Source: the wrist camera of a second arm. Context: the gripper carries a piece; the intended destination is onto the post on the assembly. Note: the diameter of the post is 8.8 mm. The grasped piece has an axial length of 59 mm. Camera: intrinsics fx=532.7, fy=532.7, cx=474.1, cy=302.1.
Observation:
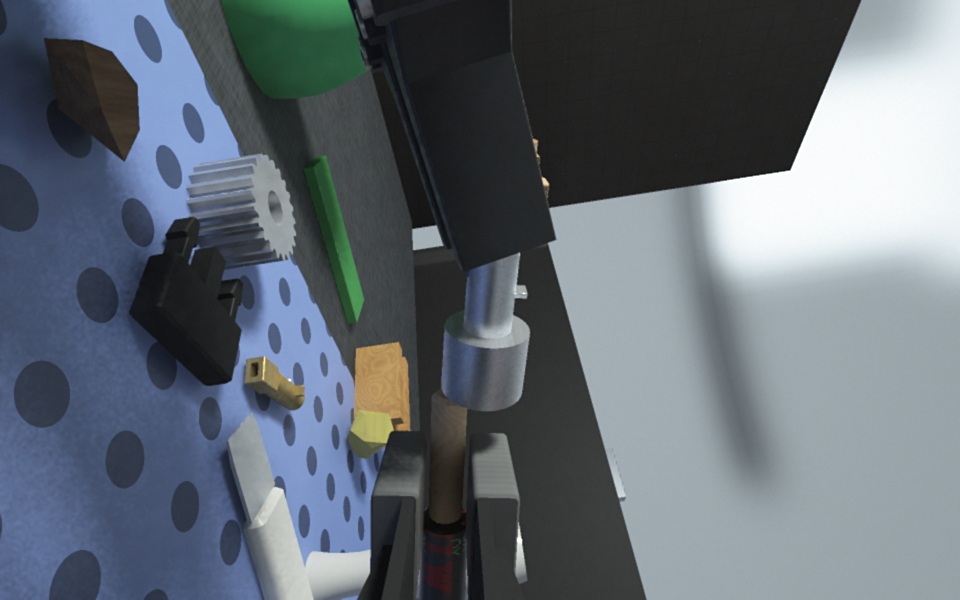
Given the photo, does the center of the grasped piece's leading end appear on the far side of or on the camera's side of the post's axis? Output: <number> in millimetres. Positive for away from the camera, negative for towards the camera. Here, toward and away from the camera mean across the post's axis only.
0.6
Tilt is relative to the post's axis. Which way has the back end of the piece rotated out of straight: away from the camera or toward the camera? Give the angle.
Toward the camera, 8.1°
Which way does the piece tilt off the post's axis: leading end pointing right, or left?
left
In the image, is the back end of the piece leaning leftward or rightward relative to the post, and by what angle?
Rightward, 1.6°
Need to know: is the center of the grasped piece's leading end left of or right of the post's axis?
right
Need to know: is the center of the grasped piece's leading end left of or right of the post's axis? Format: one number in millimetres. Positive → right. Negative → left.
7.7
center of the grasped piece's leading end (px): (481, 387)
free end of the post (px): (449, 393)
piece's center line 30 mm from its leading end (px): (492, 273)
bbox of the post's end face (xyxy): [436, 387, 462, 398]
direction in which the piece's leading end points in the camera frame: [-0.07, 0.91, 0.41]
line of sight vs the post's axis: 63.9°
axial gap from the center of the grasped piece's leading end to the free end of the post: 1.5 mm
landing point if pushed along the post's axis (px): (481, 393)
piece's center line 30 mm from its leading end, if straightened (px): (488, 268)
